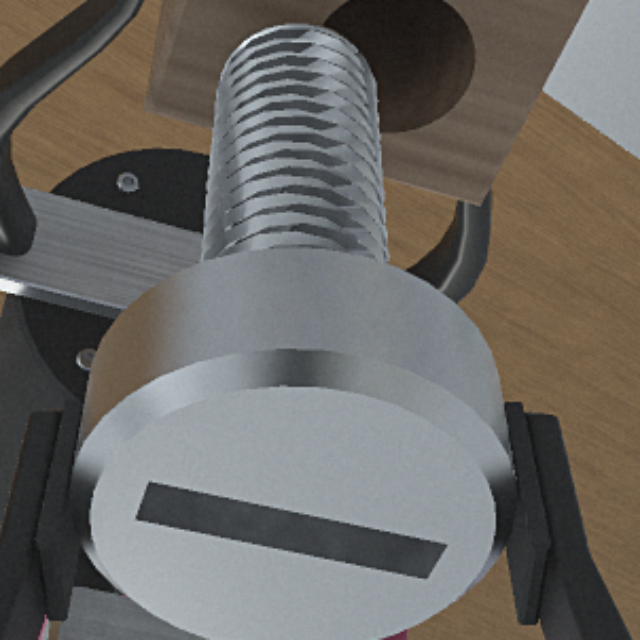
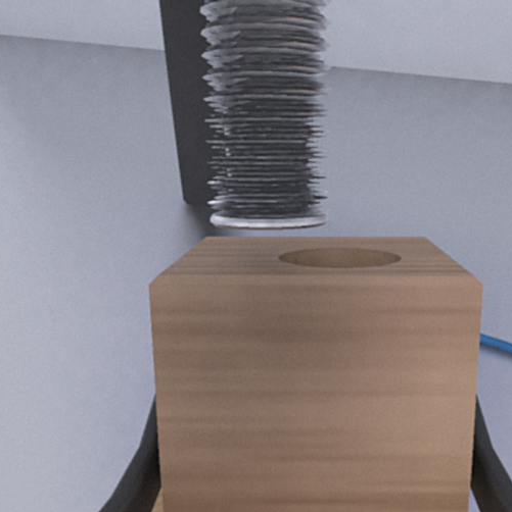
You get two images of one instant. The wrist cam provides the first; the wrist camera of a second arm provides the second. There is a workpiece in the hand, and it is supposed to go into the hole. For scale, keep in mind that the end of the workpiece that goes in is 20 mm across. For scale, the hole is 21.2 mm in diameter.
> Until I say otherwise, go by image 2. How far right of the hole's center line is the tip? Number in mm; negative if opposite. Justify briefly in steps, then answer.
Tip at (269,223), hole at (339,257)
Gap along the axis ≈ 6.3 mm
Pushed straight in, it lands at (270,260)
Its miss has a component of 69.2 px left
Scale that way ≈ 5.9 px/mm
Offset = 69.2 / 5.9 = 11.7 mm
So: -11.7
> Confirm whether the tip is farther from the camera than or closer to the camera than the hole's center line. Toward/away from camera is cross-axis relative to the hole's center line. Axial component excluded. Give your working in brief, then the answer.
Image 2: tip at (269,223), hole at (339,257)
Image 1: tip at (296,89), hole at (392,63)
Let g be the gap along the axis, d the offset away from image 2's camera, and s the offset to the right in image 2
s ≈ -11.7 mm
In image 2 it looks 5.5 mm out along the axis: 0.99 g + 0.16 d + 0.01 s = 5.5
In image 1 it looks 1.8 mm out along the axis: 0.51 g - 0.78 d + 0.37 s = 1.8
Solving: g = 6.3 mm, d = -3.8 mm
So: closer
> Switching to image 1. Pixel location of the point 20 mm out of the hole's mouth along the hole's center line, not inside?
(401,151)
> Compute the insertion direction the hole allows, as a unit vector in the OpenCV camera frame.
[0.01, -0.65, 0.76]
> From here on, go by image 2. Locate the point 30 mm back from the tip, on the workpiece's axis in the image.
(266,26)
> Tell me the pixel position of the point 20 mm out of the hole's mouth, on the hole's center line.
(340,137)
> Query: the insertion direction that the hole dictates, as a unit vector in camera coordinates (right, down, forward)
[0.00, 0.97, 0.24]
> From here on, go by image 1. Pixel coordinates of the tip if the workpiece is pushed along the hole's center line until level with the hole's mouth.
(296,63)
